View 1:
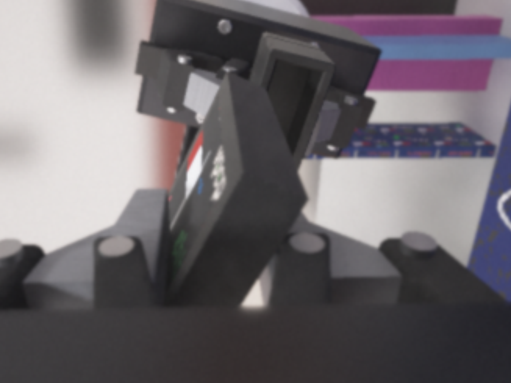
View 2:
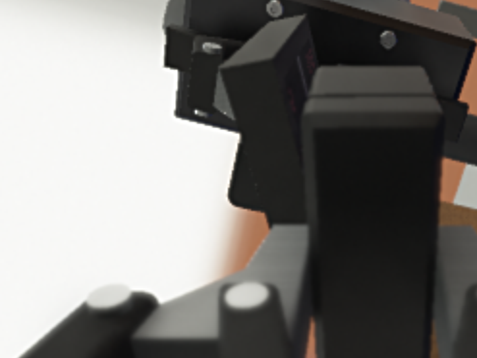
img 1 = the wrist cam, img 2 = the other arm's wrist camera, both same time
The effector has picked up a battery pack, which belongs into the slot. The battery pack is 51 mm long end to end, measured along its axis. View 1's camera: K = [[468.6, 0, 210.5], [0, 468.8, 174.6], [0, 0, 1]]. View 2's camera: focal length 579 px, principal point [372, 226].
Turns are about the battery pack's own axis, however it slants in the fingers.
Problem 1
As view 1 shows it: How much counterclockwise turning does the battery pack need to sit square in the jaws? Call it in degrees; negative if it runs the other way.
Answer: +25.7
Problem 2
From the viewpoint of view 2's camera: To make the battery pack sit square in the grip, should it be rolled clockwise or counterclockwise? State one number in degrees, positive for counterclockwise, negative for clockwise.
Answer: -25.7
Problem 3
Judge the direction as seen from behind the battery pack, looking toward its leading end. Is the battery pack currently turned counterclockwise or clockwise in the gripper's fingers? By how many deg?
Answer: clockwise, 25.7°
